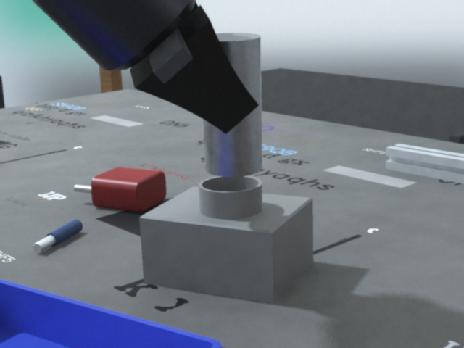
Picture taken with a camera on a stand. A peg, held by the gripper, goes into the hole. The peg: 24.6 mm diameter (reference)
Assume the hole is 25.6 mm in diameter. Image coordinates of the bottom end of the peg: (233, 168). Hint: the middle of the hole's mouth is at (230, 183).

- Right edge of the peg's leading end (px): (262, 167)
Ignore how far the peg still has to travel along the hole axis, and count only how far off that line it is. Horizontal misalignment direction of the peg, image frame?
right
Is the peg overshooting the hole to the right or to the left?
right
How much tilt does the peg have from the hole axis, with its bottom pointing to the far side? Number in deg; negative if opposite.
3
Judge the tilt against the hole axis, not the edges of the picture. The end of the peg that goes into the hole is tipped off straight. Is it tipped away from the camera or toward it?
away
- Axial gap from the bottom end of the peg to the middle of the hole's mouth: 10.8 mm
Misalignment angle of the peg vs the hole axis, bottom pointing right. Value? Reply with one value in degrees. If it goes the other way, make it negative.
0
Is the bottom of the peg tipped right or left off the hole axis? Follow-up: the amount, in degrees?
0°
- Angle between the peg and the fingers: 42°
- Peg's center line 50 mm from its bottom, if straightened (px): (229, 50)
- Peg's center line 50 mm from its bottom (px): (230, 51)
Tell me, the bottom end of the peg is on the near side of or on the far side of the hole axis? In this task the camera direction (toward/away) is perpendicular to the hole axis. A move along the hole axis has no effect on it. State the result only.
Near side
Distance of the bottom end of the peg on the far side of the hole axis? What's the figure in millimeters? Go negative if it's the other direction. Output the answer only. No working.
-14.4
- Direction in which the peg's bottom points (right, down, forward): [0.03, 0.95, 0.30]
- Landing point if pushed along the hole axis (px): (234, 192)
